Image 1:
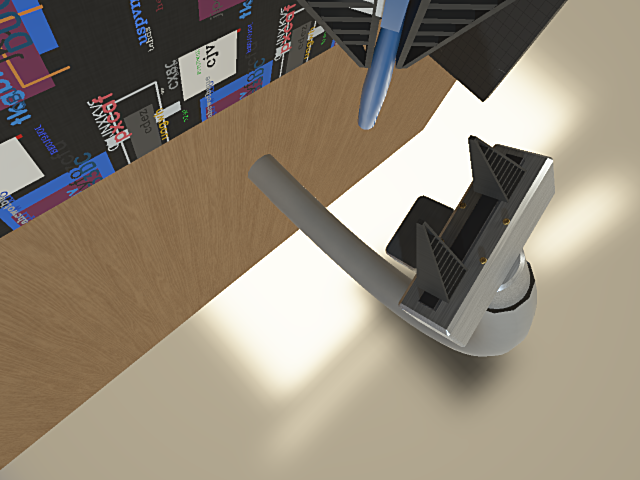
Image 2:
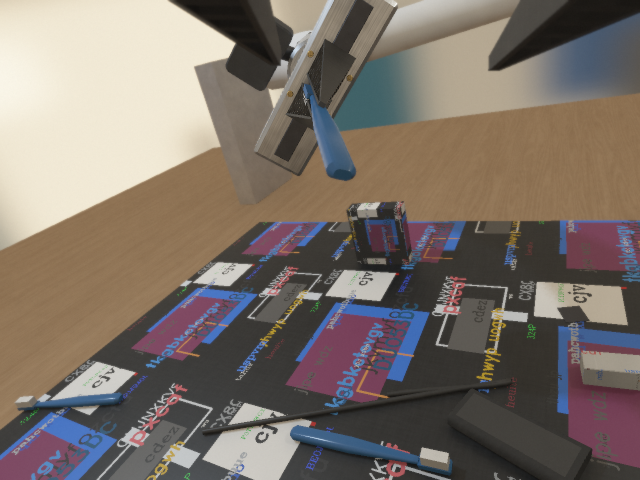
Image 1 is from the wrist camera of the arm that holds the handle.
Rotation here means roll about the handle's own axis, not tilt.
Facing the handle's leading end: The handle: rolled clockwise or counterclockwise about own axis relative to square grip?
counterclockwise
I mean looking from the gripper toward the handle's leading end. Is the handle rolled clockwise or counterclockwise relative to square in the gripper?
clockwise
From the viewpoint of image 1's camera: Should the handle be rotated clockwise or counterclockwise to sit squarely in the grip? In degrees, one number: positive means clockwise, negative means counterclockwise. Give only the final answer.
-15
